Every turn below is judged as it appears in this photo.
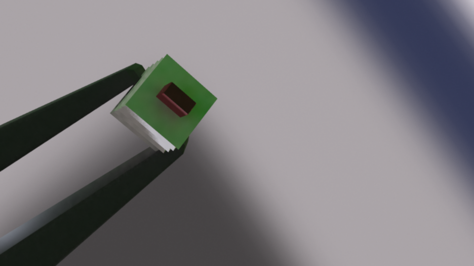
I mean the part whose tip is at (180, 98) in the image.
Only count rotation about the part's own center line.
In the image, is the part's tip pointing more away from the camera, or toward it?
toward
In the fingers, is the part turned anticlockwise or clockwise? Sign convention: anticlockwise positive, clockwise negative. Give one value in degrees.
+16
